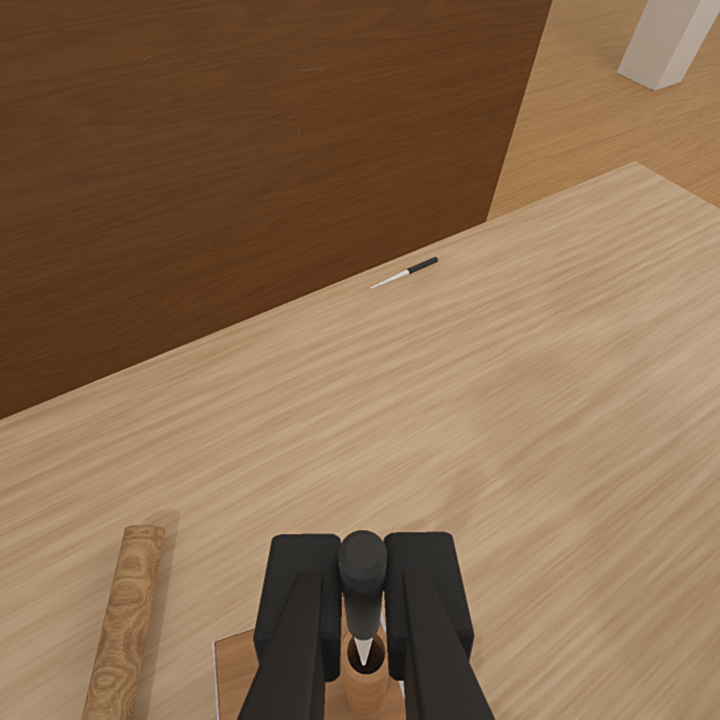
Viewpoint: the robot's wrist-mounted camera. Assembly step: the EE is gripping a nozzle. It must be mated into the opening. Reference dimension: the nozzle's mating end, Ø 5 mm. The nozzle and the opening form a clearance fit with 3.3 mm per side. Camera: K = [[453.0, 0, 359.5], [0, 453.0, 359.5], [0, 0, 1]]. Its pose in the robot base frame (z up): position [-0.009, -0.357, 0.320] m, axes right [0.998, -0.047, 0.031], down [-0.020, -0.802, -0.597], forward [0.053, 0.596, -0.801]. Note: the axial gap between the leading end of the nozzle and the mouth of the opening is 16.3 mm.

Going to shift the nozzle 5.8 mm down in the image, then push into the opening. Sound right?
No. That move goes the wrong way. Shift the nozzle 5.8 mm up in the image. Then guide it straight in.

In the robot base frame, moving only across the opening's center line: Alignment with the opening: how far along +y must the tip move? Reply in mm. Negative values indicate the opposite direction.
+5.7

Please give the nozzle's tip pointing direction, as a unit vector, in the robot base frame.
[0.03, -0.09, -1.00]

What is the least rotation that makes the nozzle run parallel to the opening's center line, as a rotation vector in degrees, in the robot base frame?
[-2, 0, 0]

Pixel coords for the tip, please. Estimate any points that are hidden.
(363,663)

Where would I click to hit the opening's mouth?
(366,651)

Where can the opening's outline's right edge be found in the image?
(385,651)

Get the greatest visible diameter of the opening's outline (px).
45 px

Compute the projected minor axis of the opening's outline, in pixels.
38 px

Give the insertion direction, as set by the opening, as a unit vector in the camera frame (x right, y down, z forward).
[0.01, 0.69, 0.72]

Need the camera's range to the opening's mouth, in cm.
16.3 cm

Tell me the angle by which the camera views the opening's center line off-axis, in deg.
11 degrees

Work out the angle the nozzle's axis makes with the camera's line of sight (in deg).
8 degrees

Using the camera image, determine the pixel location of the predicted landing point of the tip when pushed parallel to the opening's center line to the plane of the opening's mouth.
(363,674)

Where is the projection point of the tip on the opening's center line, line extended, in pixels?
(366,638)

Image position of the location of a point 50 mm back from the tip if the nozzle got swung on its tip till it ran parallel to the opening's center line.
(363,606)
